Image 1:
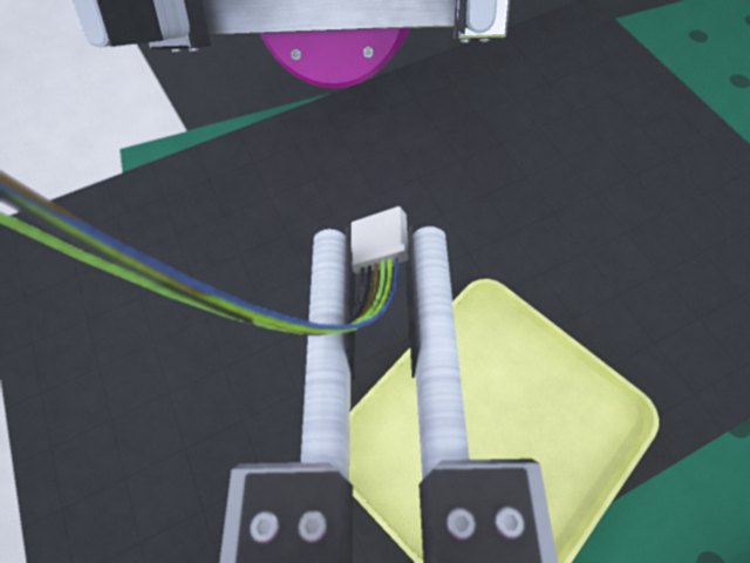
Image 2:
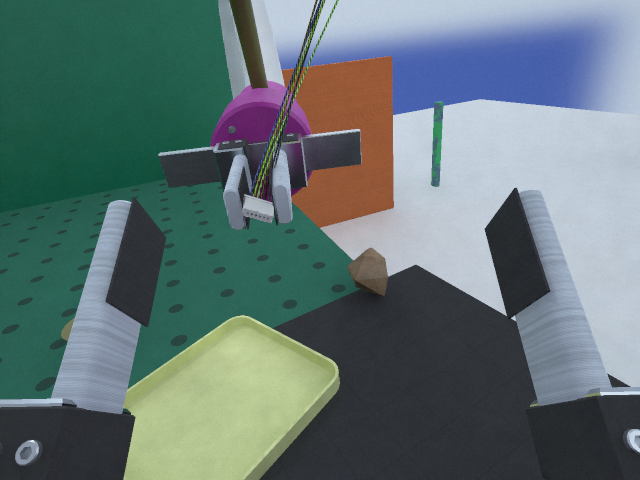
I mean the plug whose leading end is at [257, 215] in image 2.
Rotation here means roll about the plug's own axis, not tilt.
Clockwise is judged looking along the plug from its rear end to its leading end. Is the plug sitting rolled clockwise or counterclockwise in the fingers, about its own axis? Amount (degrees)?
Counterclockwise, 27°
